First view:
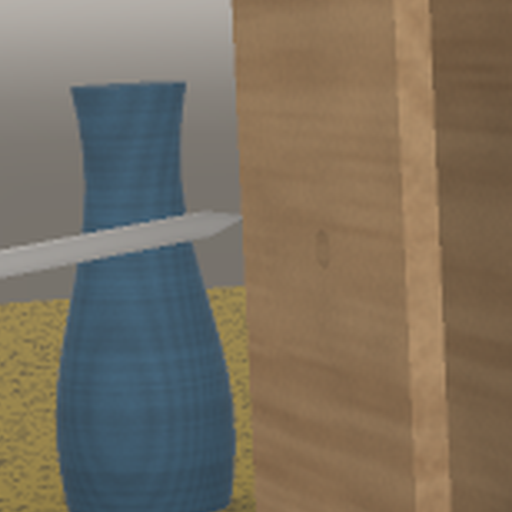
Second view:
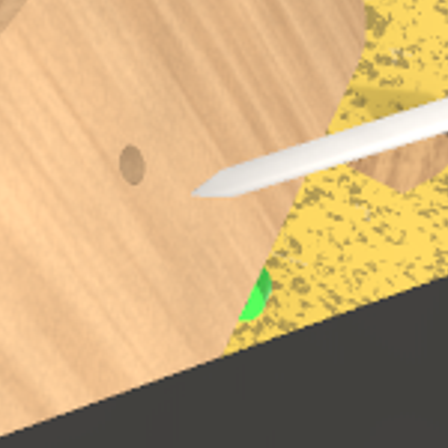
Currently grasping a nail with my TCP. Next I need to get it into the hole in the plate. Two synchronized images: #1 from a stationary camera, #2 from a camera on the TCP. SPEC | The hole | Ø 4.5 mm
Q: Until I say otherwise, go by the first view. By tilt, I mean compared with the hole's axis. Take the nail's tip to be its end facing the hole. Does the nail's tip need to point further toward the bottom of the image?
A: Yes
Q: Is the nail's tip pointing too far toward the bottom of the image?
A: No
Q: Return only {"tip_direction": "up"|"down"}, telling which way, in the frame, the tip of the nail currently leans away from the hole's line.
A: {"tip_direction": "up"}
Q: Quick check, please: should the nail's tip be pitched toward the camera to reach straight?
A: Yes
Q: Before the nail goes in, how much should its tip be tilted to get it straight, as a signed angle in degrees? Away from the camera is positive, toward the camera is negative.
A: -4°
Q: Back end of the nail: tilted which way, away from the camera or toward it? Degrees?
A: Toward the camera, 4°
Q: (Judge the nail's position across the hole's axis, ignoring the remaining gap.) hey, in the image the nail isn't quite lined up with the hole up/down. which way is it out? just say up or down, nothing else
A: up
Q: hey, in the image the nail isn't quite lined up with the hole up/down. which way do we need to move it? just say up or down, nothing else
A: down
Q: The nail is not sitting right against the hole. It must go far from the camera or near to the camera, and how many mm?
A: Near to the camera, by 1 mm.
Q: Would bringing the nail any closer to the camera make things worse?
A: No
